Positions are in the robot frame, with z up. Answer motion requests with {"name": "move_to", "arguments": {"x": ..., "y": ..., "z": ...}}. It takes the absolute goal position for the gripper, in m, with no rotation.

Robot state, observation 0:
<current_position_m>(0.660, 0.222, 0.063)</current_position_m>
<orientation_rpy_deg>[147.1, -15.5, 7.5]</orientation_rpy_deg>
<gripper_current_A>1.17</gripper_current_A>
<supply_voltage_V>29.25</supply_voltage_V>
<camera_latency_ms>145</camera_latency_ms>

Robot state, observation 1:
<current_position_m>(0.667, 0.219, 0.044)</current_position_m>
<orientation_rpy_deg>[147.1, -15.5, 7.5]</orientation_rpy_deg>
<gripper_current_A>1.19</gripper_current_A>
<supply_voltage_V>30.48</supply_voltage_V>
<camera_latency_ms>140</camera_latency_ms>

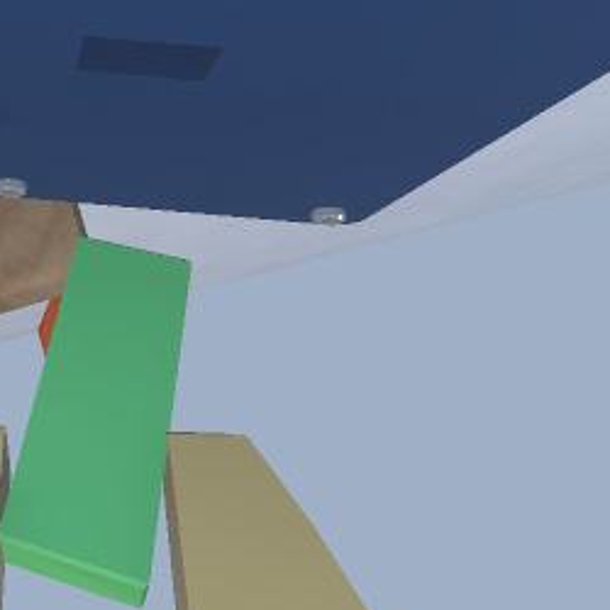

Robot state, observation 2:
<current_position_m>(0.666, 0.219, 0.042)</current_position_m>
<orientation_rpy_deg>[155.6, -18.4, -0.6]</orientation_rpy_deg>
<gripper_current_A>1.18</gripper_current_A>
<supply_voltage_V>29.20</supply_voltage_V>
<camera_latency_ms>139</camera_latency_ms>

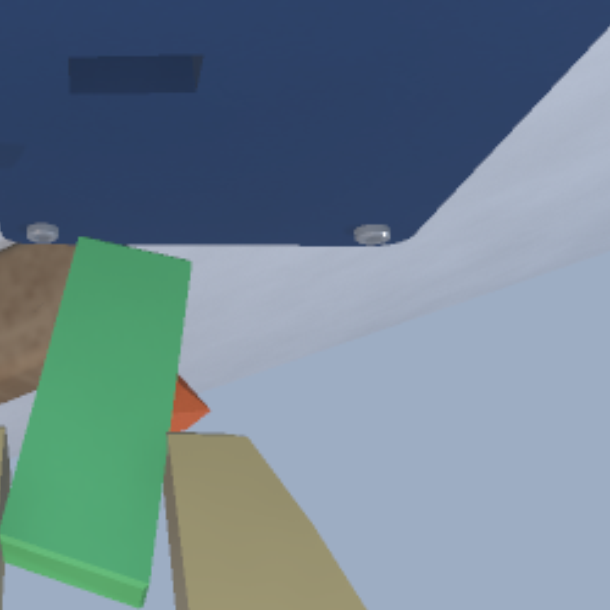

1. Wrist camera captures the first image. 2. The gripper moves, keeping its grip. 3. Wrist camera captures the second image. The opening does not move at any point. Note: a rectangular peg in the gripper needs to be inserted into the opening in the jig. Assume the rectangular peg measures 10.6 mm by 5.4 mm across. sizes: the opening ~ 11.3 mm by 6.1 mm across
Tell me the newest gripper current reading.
1.18 A

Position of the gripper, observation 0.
(0.660, 0.222, 0.063)
